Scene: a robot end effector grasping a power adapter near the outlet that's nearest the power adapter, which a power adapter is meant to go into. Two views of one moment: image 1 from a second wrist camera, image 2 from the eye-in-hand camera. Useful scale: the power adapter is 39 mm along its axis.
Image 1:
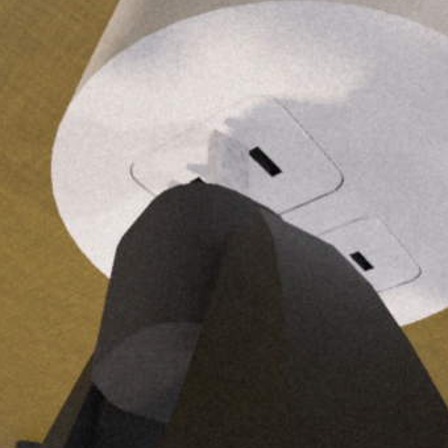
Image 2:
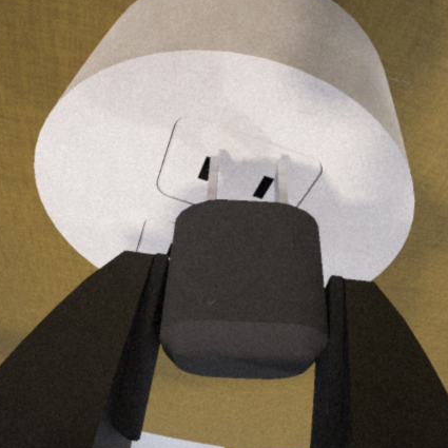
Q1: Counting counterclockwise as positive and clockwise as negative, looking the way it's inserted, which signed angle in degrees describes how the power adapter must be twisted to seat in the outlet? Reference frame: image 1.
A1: -17°

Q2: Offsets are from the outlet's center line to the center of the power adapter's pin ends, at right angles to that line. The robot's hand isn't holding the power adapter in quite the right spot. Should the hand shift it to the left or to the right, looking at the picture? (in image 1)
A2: It should shift it to the right.

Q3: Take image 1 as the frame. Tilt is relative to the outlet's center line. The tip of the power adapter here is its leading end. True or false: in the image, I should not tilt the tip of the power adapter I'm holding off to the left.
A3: True

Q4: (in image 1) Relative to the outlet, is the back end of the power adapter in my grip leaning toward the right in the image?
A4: Yes

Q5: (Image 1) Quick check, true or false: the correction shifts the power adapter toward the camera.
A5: False

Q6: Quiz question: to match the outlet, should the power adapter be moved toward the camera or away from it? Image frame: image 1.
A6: Away from it

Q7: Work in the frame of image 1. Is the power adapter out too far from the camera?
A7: No

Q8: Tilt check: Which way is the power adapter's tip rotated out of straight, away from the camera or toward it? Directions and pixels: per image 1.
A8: The tip is rotated 4° away from the camera.

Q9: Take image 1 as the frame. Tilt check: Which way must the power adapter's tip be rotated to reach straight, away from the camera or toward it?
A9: The tip must be rotated 4° toward the camera.

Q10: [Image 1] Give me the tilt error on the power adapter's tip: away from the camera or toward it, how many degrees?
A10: Away from the camera, 4°
